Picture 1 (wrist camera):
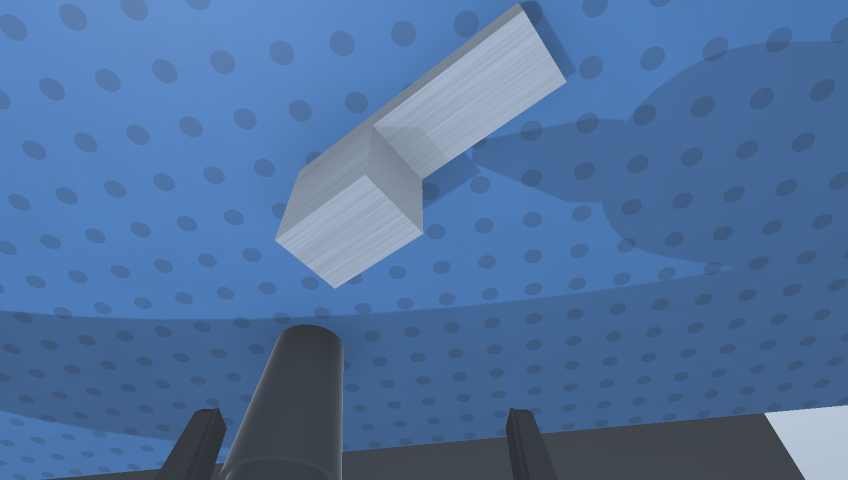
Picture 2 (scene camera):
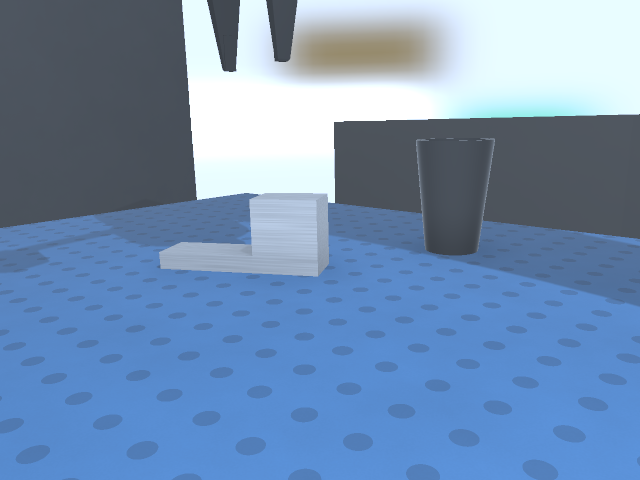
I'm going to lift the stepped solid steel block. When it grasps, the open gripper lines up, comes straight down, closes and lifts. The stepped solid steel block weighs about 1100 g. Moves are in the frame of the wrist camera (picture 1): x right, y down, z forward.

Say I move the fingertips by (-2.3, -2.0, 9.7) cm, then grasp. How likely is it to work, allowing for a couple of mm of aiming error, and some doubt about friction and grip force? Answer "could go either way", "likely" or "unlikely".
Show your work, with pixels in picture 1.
Open fingertips: (261, 293) and (418, 294)
Their height above the table: 6.0 cm
Way in: clear.
Between the pads: nothing. They close 0.4 cm short of it.
Answer: unlikely

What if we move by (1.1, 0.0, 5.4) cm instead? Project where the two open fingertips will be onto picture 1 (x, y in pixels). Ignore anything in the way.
(316, 362) and (512, 362)

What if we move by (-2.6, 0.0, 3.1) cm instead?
(177, 380) and (404, 381)
